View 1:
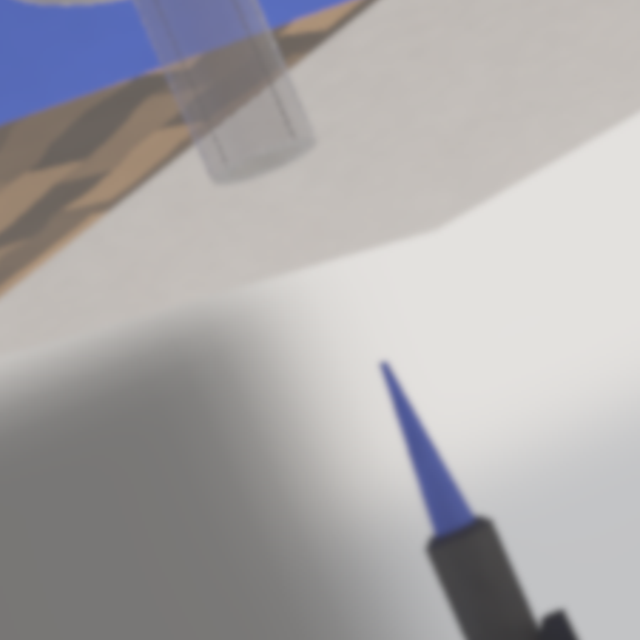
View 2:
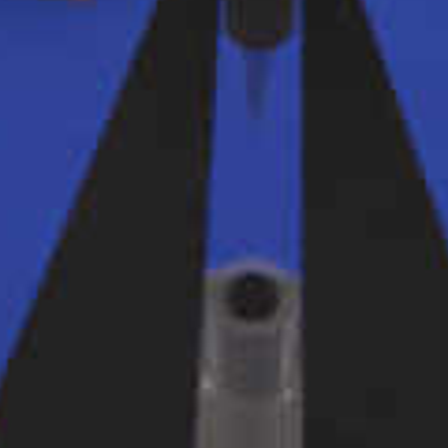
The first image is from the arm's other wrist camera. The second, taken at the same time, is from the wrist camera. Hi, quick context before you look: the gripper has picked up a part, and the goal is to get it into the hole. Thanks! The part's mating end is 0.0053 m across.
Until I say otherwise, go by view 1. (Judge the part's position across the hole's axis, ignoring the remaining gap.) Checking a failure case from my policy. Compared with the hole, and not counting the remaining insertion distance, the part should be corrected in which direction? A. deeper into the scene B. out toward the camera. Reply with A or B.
B

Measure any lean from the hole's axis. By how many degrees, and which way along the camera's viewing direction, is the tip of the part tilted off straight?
3° toward the camera

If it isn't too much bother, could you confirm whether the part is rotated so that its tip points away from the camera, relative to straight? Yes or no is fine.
No

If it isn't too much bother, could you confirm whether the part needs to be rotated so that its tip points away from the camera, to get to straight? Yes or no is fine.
Yes

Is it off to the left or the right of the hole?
right

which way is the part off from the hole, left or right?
right
